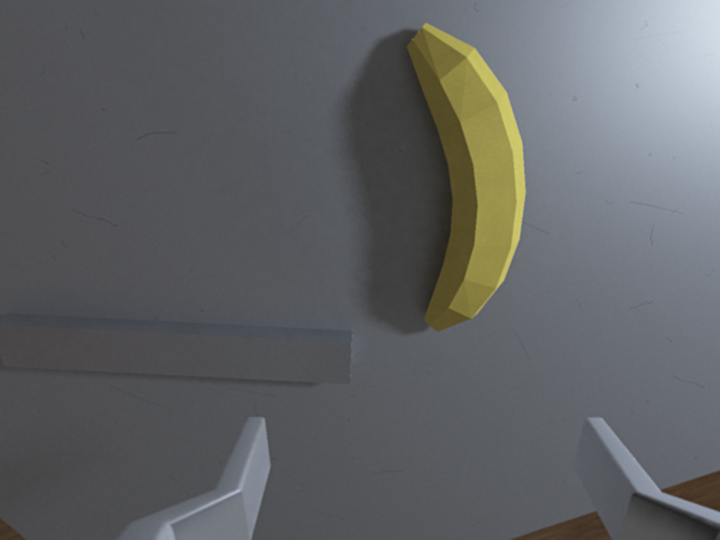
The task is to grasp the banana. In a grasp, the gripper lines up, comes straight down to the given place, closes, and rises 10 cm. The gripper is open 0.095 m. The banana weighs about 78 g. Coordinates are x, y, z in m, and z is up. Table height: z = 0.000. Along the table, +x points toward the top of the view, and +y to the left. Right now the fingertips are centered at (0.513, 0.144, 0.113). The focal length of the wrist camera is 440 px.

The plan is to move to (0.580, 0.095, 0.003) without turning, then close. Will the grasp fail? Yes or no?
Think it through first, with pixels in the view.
Open fingertips: (407, 164) and (608, 162)
Their height above the table: 0.003 m
Way in: clear.
The fingers overlap it by 0.026 m from their tips.
Width at the pads: 0.033 m
Once gripped, the pads press on it head-on.
Weight: about 78 g
Center of mass: (474, 197), 0.016 m horizontally from the middle of where it's gripped
The pads can hold that.
Answer: No

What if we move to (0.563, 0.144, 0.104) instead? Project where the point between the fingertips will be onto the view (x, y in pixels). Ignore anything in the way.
(428, 282)

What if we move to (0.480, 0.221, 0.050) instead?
(240, 393)
